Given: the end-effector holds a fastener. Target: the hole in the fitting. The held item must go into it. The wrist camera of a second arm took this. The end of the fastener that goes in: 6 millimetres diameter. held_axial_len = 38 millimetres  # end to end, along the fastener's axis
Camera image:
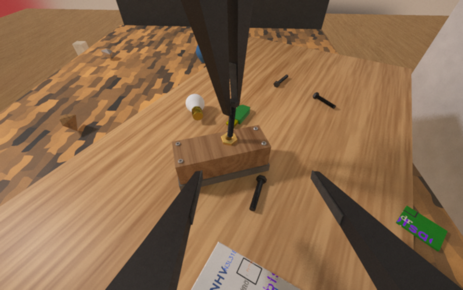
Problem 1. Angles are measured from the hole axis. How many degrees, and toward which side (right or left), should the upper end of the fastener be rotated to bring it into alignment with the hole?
5° to the left
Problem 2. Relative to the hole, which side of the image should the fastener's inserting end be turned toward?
Right
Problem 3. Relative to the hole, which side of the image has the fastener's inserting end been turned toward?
Left
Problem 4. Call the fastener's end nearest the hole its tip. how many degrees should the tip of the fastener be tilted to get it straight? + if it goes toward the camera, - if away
-8°
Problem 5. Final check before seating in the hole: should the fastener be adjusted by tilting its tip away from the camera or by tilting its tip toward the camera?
It should be adjusted by tilting its tip 8° away from the camera.
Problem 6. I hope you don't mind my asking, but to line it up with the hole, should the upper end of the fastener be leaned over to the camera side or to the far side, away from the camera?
Camera side
